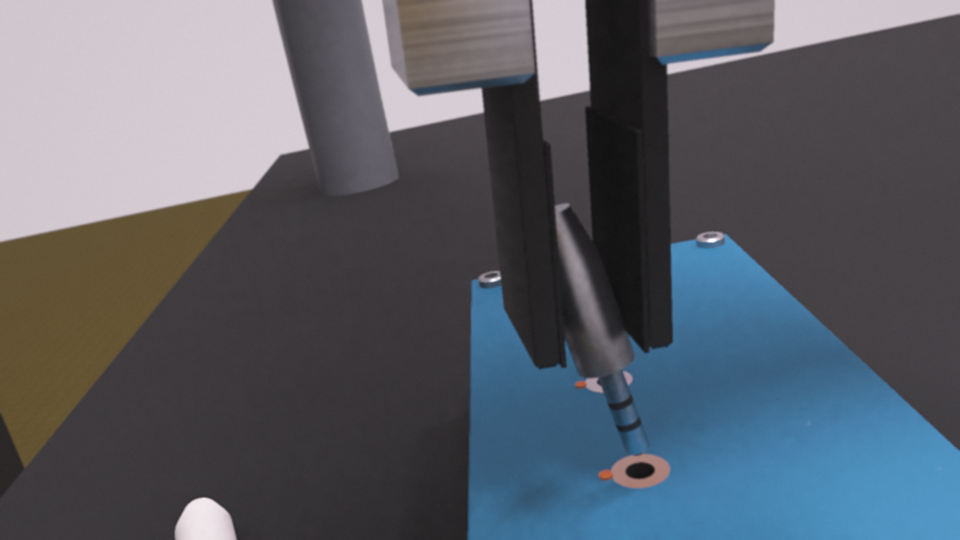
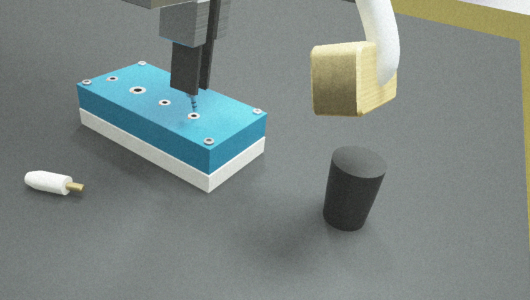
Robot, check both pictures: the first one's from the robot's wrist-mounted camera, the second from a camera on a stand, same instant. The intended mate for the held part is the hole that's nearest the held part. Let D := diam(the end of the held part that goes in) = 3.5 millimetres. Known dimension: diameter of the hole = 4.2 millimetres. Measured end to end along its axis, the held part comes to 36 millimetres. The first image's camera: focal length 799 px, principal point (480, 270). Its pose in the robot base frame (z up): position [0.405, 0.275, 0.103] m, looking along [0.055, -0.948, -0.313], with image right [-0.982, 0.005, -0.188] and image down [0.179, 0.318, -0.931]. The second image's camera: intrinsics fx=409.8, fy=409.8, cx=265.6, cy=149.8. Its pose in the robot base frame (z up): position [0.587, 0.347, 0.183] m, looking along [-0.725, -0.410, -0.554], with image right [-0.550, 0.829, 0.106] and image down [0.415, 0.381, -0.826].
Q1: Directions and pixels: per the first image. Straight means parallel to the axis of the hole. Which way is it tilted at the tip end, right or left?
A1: right
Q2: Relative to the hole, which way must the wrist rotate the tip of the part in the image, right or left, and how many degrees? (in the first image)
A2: Left, 10.7 degrees
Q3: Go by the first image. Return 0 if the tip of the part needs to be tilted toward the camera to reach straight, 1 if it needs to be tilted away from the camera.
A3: 1
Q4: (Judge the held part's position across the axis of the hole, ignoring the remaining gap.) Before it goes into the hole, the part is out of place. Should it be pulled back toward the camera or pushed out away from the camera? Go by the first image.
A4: Pushed out
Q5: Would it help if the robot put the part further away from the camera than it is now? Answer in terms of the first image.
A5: Yes
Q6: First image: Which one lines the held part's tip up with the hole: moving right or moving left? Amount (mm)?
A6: Left, 0.2 mm
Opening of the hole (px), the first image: (640, 470)
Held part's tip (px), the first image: (638, 451)
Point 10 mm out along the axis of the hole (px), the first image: (631, 409)
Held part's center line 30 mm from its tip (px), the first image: (566, 256)
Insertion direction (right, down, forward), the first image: [0.19, 0.93, 0.31]
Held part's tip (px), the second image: (195, 111)
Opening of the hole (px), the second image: (193, 115)
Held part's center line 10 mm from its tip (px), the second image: (193, 99)
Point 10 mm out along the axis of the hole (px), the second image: (194, 103)
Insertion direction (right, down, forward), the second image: [-0.11, 0.83, 0.55]
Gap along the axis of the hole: 4.1 mm
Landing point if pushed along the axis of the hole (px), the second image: (195, 116)
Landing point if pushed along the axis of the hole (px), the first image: (642, 476)
